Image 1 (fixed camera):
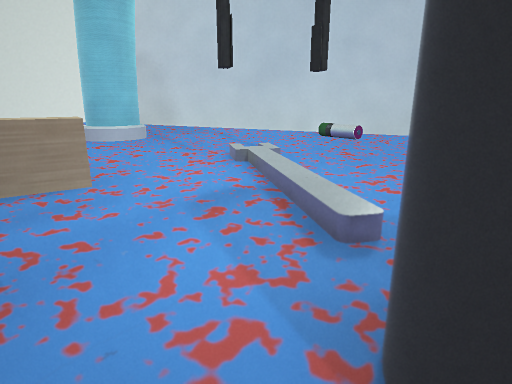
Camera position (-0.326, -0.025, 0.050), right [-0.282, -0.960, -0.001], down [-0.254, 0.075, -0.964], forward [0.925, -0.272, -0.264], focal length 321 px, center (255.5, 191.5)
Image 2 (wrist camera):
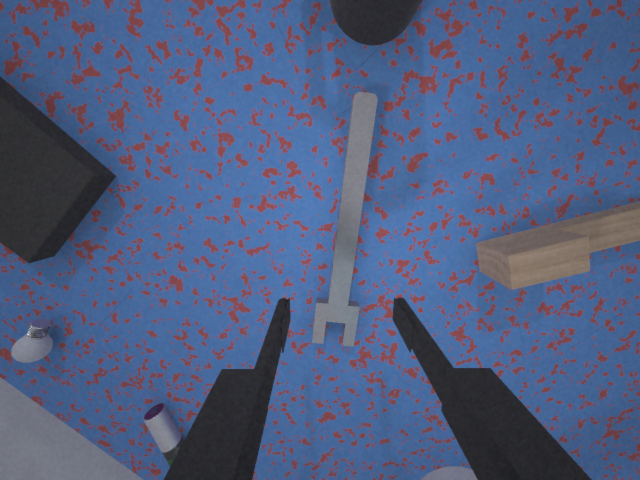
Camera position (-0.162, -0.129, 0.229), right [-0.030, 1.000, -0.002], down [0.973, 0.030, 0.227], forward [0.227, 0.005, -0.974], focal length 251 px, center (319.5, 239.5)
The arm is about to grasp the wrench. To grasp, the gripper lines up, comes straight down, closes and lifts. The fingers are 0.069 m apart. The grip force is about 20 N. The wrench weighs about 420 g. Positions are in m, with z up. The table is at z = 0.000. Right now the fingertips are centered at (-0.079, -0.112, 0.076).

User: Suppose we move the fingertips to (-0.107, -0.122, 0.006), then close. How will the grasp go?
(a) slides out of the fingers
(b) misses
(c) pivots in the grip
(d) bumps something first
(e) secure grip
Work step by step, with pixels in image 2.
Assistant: Open fingertips: (288, 243) and (364, 242)
Their height above the table: 0.006 m
Way in: clear.
The fingers overlap it by 0.005 m from their tips.
Width at the pads: 0.018 m
Once gripped, the pads press on it head-on.
Weight: about 420 g
Center of mass: (345, 243), 0.001 m horizontally from the middle of where it's gripped
The pads can hold that.
Answer: e

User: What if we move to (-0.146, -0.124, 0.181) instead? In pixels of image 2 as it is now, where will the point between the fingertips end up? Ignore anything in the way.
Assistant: (341, 262)

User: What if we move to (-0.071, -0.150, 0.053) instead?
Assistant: (289, 301)

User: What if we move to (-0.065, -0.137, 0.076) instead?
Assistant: (304, 326)
